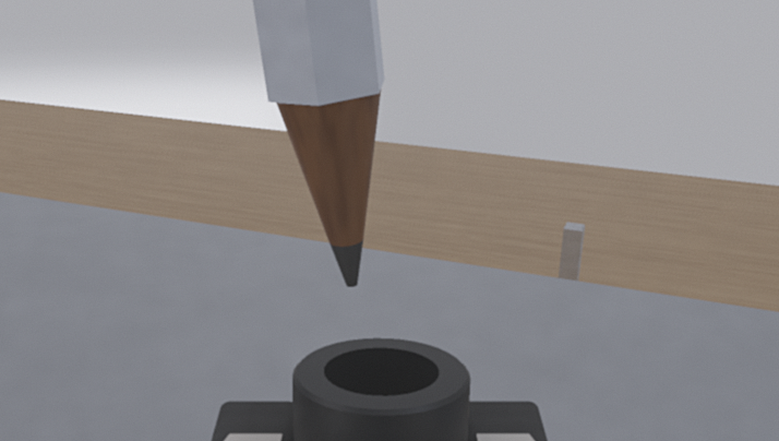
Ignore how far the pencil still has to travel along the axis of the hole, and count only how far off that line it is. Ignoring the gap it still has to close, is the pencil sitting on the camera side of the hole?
Yes

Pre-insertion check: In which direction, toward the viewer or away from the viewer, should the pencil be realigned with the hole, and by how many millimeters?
Away from the viewer, 2.5 mm

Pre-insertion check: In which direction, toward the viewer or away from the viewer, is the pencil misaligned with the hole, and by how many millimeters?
Toward the viewer, 2.5 mm

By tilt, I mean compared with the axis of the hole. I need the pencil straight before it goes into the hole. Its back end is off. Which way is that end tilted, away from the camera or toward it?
Toward the camera.

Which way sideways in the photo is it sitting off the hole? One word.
left

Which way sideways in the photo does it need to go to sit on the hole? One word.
right

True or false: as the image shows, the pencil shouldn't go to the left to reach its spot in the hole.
True

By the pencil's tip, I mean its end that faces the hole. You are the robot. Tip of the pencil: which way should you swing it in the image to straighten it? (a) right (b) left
b
